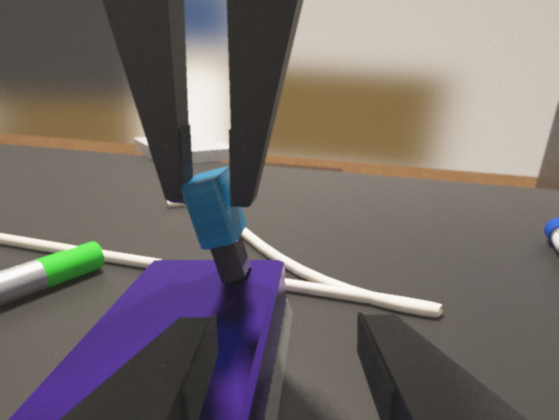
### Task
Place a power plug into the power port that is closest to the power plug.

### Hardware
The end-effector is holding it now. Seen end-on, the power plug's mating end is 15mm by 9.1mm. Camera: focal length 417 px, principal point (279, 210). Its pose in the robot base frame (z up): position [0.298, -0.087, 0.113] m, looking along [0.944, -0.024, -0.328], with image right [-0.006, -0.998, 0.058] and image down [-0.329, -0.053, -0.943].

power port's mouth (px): (238, 274)
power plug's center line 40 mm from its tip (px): (206, 179)
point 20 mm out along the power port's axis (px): (233, 228)
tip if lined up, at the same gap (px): (237, 271)
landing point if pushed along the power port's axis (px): (237, 275)
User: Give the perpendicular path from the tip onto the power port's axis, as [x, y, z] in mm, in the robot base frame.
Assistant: [0.9, -0.1, 0.0]
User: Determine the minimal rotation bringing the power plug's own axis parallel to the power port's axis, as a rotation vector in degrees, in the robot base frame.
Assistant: [12, -2, 0]
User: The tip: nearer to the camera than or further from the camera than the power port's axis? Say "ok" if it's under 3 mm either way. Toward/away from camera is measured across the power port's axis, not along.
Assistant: ok
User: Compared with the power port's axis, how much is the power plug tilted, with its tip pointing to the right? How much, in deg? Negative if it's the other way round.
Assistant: 12
